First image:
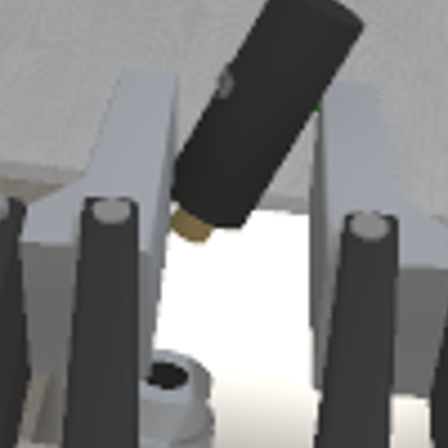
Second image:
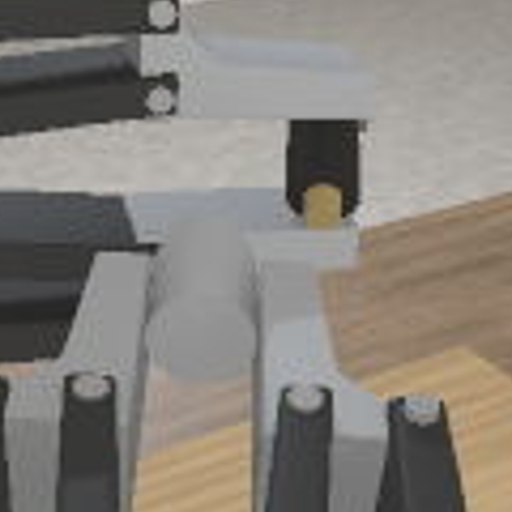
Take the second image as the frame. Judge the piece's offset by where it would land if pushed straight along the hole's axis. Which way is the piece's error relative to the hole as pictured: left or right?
Right
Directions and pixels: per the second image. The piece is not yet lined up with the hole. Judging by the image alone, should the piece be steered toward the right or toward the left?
Toward the left
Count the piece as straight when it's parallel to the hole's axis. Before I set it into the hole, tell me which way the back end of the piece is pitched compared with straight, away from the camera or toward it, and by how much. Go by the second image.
Toward the camera by 18.8°
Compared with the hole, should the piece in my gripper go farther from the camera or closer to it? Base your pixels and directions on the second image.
It should go closer to the camera.
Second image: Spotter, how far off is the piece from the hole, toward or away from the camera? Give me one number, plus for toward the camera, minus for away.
-2.1 mm
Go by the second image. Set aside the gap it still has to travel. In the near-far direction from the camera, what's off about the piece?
It's too far from the camera.
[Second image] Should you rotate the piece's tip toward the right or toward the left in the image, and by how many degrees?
Toward the right, 3.4°
